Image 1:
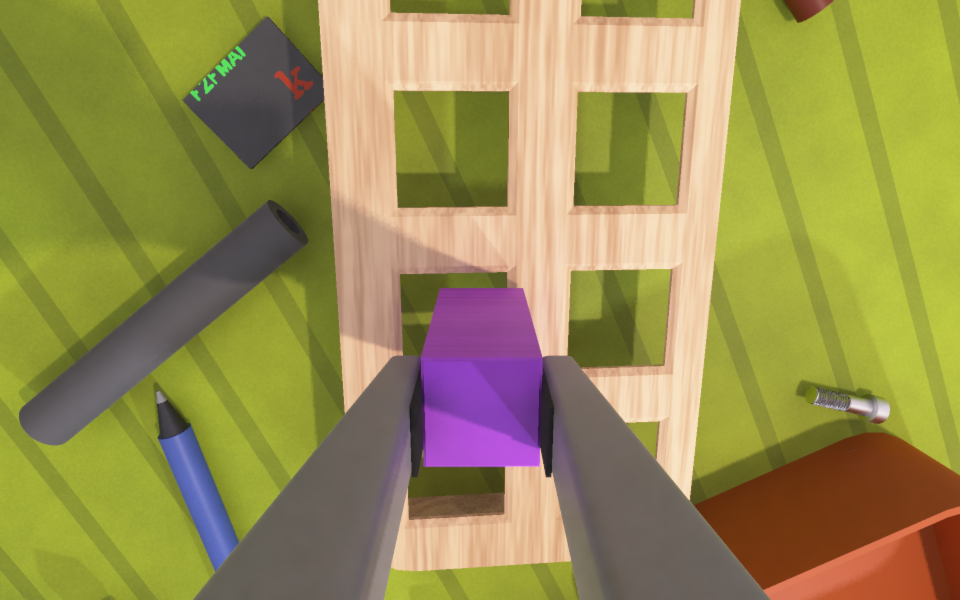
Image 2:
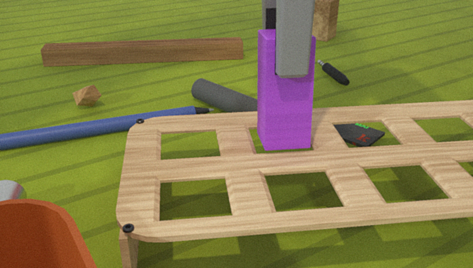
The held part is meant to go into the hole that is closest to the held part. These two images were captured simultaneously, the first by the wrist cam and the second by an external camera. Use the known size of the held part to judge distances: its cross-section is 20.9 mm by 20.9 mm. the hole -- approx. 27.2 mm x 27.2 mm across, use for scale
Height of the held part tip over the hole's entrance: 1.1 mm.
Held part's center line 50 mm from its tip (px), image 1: [481, 413]
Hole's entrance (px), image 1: [454, 325]
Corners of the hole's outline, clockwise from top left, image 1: [399, 275], [507, 273], [506, 373], [403, 377]

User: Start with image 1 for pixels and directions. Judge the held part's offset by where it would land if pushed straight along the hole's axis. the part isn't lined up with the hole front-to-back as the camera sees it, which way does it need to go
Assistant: forward, toward the camera

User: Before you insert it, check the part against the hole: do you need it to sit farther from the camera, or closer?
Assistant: Closer
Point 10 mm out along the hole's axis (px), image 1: [456, 338]
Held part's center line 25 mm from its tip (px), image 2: [284, 89]

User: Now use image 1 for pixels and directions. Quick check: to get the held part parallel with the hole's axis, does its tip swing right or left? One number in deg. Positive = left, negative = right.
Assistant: 5

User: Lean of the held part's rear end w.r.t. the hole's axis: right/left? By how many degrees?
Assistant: Left, 5 deg
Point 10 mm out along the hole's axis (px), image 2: [280, 117]

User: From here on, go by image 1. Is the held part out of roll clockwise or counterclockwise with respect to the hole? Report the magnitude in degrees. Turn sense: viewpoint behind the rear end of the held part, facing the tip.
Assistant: 0 deg

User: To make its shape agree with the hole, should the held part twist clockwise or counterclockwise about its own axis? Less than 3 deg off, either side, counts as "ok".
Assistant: ok
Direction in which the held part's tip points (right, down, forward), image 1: [0.00, -0.26, 0.97]
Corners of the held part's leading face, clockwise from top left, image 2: [258, 134], [298, 131], [308, 148], [265, 150]
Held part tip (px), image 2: [282, 140]
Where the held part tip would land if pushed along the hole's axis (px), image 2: [282, 142]
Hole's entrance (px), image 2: [279, 136]
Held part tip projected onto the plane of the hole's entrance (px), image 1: [481, 325]
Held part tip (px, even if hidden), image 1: [481, 327]

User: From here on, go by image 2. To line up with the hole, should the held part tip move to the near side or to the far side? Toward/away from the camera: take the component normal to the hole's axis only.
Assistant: Far side

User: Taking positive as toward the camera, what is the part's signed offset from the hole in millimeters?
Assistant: +6.7 mm

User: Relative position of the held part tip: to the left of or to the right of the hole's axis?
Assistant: Right

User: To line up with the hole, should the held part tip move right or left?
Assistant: Left

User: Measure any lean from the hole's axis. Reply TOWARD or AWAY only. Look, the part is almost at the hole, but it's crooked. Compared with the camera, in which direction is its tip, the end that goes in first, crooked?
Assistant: TOWARD

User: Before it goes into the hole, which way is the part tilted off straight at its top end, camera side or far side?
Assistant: Far side
